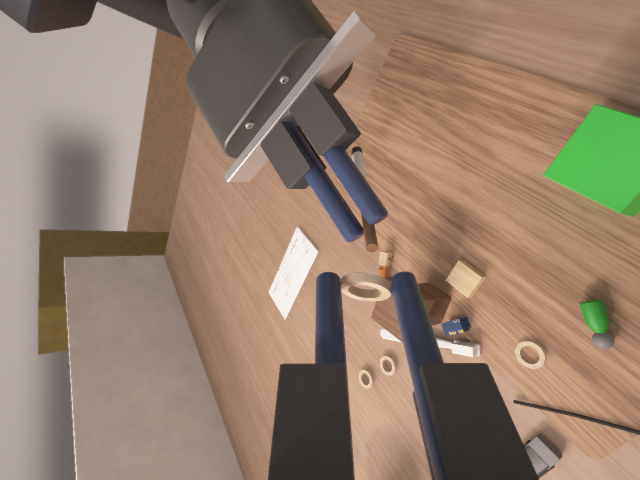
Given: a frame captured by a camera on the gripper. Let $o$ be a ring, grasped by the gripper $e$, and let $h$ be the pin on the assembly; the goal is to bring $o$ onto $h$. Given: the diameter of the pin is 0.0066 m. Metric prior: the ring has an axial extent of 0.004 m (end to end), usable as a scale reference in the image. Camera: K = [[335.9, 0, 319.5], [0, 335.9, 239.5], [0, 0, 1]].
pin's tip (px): [372, 248]
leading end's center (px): [365, 283]
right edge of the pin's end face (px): [378, 247]
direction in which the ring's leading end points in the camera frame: [0.18, -0.86, 0.48]
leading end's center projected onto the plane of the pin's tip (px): [360, 240]
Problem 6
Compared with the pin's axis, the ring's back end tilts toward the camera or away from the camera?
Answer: away
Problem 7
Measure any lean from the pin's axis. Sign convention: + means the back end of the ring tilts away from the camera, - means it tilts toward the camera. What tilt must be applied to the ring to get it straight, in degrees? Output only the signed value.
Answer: -15
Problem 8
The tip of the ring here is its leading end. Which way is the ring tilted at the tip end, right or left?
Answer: Right
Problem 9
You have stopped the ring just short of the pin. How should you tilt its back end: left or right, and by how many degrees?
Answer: Right, 14°
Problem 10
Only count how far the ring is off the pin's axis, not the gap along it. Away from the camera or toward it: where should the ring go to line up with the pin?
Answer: Away from it
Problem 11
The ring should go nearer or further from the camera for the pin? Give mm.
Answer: Further, 7 mm.
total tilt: 20 degrees
